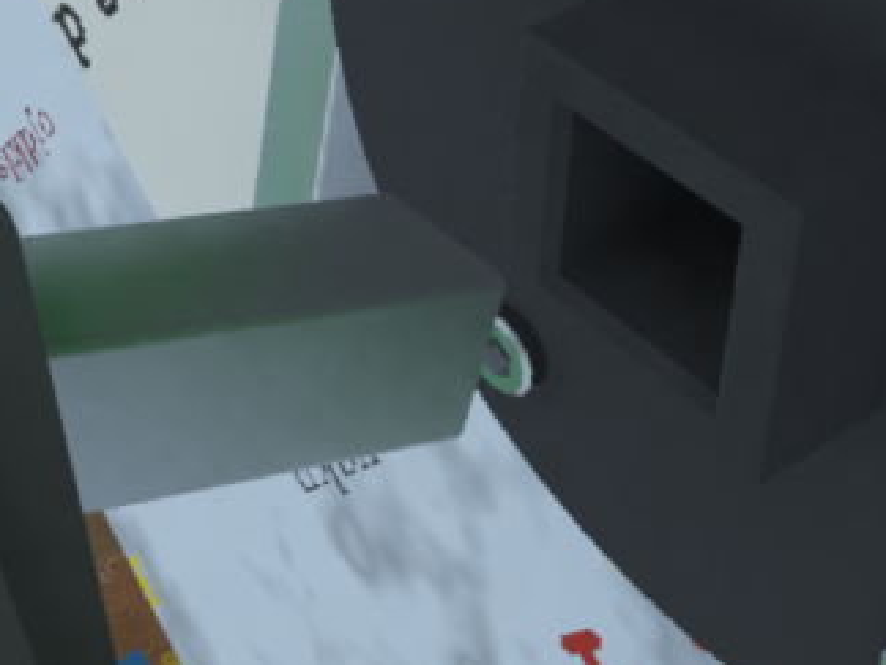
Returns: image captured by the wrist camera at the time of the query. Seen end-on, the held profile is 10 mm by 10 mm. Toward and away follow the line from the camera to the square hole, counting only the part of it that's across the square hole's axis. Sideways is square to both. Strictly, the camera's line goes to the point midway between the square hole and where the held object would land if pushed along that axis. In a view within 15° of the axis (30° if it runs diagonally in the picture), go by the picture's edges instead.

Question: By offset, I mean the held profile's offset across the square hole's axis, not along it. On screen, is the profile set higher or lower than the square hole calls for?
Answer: higher
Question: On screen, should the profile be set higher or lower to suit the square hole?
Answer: lower
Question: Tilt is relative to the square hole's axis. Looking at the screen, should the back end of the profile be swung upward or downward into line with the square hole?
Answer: downward
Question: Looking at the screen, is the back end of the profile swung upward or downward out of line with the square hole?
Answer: upward
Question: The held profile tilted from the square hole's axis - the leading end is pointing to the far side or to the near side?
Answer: far side
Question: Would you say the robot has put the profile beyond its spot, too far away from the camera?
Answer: Yes
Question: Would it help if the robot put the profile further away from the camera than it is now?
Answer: No
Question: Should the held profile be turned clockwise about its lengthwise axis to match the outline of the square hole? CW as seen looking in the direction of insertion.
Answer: yes
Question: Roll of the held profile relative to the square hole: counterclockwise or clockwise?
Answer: counterclockwise
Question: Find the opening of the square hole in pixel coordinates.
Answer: [634, 257]
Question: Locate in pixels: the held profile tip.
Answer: [419, 313]
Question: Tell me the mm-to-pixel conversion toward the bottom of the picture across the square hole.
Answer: 19.2
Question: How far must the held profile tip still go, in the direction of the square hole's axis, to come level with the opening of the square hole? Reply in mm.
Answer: 11.3 mm
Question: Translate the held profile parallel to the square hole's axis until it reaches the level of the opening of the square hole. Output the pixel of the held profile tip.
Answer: [572, 230]
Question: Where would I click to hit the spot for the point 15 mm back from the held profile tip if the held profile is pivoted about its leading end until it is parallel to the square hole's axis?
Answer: [197, 433]
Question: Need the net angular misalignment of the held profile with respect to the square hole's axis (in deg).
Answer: 19
